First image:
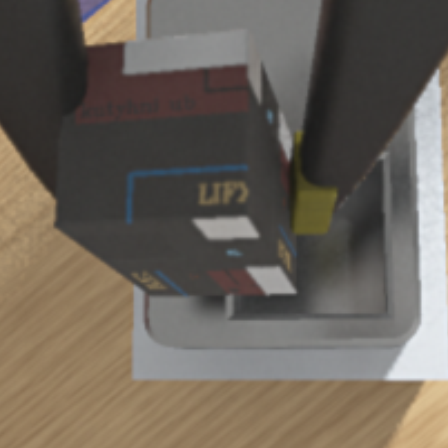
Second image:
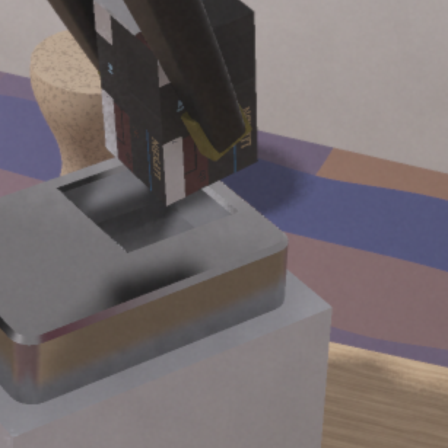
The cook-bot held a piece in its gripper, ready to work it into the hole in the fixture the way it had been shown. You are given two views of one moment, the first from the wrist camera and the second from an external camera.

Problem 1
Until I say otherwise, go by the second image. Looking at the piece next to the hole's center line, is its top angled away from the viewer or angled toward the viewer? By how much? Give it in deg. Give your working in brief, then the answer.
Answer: If it were straight, the piece would be seen about 57° from end-on
It's seen about 49° from end-on
Its top leans 57 - 49 = 8° toward the viewer, so its tip points away from the viewer
Answer: Toward, 8°
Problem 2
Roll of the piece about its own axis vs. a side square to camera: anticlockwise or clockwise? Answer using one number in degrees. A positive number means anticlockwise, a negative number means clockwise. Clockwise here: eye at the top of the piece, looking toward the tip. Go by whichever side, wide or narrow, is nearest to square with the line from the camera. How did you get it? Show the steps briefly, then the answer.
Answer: Across its tip, its midline runs from (137, 176) to (224, 135)
Square to the camera, that would run from (128, 158) to (234, 153)
So it's rolled about 32° anticlockwise
Answer: +32
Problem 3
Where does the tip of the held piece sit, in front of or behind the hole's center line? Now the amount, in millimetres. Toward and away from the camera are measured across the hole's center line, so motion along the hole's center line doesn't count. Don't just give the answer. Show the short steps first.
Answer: Tip at (181, 156), hole at (146, 199)
Gap along the axis ≈ 26.0 mm
Pushed straight in, it lands at (179, 225)
Its miss has a component of 25.3 px toward the viewer
Scale that way ≈ 1.83 px/mm
Offset = 25.3 / 1.83 = 13.8 mm
Answer: In front, 13.8 mm
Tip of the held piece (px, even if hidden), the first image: (224, 224)
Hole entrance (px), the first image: (307, 236)
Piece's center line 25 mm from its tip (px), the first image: (197, 189)
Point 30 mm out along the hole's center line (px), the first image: (300, 215)
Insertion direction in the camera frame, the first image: [0.17, 0.12, 0.98]
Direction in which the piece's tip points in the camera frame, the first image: [0.24, 0.25, 0.94]
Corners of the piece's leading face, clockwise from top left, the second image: (108, 149), (194, 109), (255, 162), (167, 205)
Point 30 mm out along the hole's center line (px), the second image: (147, 119)
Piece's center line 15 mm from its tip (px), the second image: (179, 118)
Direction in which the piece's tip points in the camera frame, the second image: [0.09, 0.77, 0.63]
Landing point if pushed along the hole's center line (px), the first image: (239, 241)
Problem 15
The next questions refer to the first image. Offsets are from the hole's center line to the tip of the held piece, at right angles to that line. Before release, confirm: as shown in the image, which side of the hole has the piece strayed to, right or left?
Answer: Left
